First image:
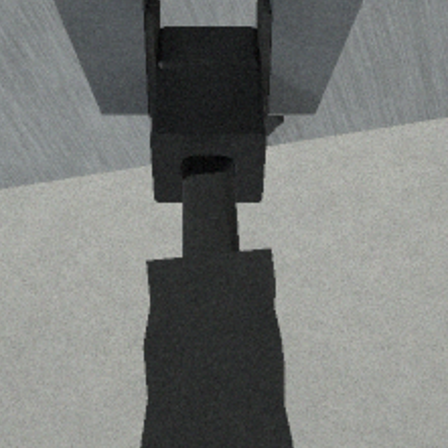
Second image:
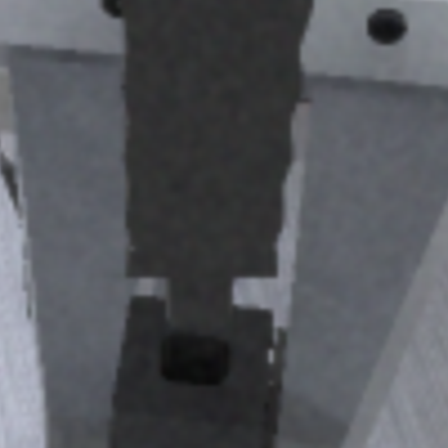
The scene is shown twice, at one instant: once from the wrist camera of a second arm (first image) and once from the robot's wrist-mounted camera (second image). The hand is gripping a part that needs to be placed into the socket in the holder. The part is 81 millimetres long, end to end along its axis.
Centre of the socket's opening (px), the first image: x=208, y=170
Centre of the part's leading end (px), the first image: x=208, y=185
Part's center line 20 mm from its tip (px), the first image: x=214, y=339
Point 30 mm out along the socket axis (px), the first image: x=208, y=394
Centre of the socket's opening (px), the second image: x=194, y=359
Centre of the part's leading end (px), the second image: x=198, y=307
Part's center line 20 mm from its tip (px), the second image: x=204, y=200
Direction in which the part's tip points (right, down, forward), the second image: [-0.03, 0.62, 0.79]
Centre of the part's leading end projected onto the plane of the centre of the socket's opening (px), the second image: x=198, y=334
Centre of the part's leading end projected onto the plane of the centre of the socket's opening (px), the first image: x=208, y=155

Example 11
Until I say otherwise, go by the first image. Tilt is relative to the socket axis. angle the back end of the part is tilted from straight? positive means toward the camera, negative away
-3°

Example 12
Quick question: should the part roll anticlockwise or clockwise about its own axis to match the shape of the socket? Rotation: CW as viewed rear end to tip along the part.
Clockwise

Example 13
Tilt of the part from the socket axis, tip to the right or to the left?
Left

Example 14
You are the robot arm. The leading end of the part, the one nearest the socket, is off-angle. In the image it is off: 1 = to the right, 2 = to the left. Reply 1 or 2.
2

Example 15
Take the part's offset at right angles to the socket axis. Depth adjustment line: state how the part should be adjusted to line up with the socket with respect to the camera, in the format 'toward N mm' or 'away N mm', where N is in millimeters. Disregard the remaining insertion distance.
away 3 mm
